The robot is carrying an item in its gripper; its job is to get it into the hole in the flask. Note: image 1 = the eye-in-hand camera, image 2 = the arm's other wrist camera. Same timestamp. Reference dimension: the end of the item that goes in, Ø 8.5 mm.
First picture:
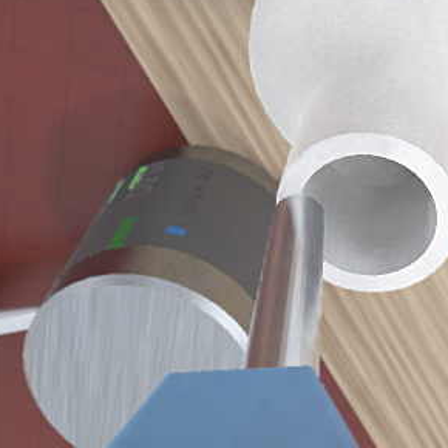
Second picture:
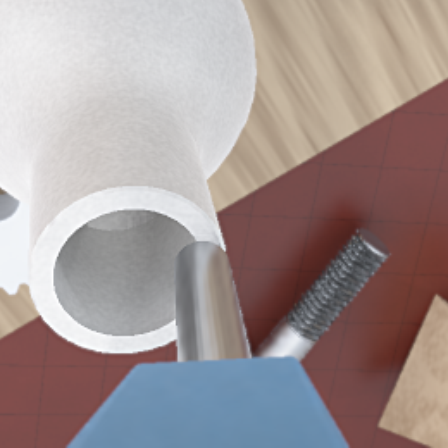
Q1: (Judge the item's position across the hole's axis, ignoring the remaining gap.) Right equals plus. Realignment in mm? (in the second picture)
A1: -8.8 mm
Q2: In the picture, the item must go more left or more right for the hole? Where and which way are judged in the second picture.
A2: More left
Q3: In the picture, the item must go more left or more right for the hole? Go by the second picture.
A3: More left
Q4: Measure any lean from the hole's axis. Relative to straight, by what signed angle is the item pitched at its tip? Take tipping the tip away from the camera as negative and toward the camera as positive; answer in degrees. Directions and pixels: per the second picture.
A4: -5°
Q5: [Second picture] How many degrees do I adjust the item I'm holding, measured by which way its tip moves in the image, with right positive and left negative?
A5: -3°
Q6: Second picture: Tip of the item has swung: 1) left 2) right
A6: 2
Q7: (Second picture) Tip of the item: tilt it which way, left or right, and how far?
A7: 3° to the left
